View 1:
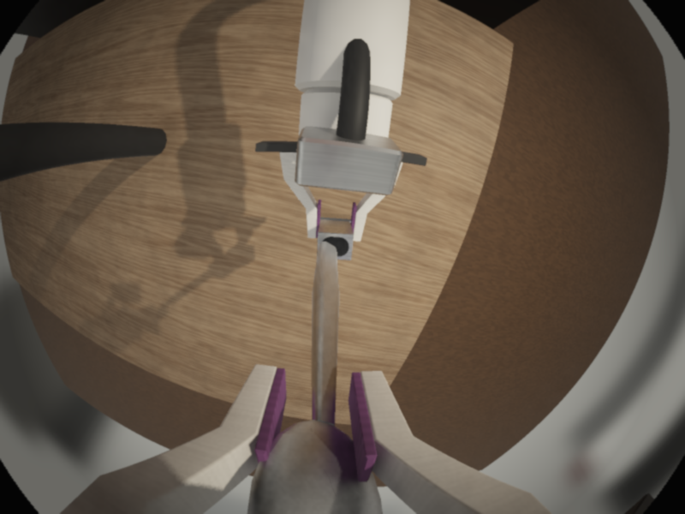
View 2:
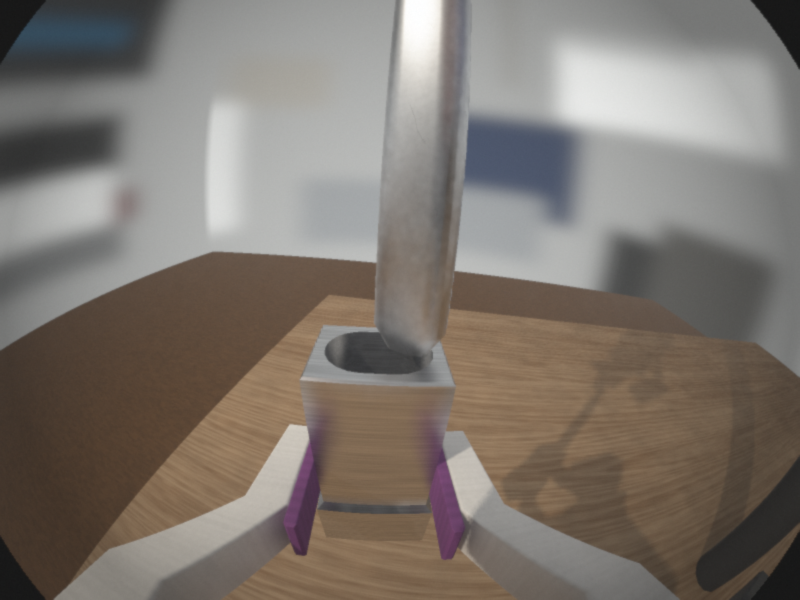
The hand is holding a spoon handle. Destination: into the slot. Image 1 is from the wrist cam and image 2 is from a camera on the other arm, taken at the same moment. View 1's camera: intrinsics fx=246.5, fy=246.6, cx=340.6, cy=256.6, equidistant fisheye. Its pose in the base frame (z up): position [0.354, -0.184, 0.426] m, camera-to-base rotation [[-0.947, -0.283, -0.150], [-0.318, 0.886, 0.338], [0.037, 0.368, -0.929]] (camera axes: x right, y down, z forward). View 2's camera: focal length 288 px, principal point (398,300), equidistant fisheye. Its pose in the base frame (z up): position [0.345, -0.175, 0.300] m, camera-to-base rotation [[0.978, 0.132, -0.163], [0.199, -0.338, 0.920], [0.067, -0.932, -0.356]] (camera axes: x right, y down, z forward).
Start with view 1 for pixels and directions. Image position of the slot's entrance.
(334,246)
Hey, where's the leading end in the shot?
(327,246)
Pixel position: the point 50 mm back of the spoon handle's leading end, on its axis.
(326,283)
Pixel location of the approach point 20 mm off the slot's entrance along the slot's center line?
(335,258)
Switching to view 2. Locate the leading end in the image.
(407,347)
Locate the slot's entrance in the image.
(378,350)
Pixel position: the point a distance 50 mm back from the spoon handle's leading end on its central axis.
(430,39)
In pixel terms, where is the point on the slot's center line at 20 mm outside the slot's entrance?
(384,229)
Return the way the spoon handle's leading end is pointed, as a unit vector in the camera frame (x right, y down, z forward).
[-0.06, 0.93, 0.36]
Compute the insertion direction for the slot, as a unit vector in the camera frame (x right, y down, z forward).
[-0.07, 0.93, 0.36]
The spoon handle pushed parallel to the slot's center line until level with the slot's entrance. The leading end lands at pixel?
(407,351)
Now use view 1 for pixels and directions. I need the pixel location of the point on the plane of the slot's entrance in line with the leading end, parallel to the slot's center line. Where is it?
(327,246)
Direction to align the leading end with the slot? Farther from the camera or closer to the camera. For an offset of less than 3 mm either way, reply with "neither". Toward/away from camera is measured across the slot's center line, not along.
neither
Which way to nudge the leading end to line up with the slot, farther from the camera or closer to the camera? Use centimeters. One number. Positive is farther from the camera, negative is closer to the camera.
0.03
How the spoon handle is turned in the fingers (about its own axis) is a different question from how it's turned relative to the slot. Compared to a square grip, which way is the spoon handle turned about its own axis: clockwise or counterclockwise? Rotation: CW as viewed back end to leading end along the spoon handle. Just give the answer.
clockwise
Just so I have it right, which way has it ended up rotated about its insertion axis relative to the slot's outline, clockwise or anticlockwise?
Clockwise
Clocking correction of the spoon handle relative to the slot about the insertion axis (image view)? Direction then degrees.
CCW 28 deg
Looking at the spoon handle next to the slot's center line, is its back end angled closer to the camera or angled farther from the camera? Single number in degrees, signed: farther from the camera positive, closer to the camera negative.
0
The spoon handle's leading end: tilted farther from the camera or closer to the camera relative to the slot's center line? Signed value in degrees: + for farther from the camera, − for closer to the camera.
0
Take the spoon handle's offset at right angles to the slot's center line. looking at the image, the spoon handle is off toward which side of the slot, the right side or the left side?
the left side
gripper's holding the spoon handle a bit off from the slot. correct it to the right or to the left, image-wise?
to the right
